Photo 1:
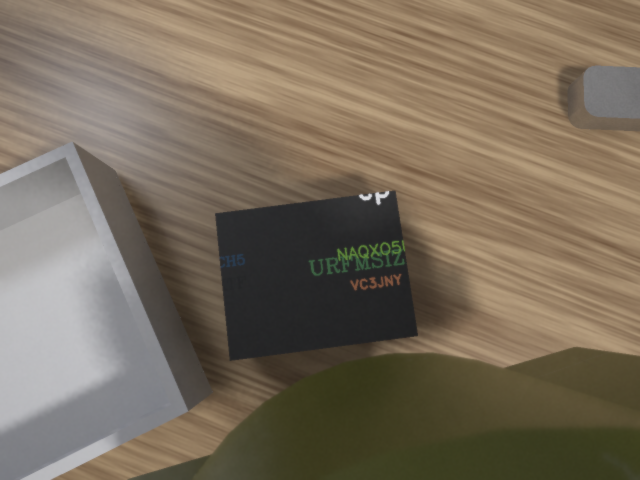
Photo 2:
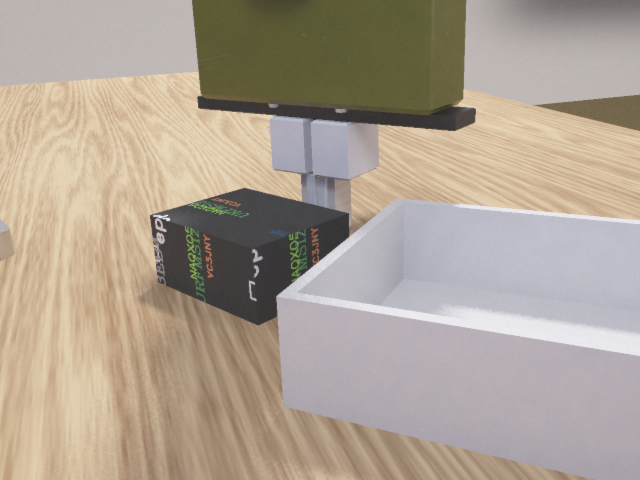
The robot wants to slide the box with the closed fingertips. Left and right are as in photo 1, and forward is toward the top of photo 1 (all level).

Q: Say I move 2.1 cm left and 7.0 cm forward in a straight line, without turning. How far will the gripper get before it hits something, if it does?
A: About 2.1 cm
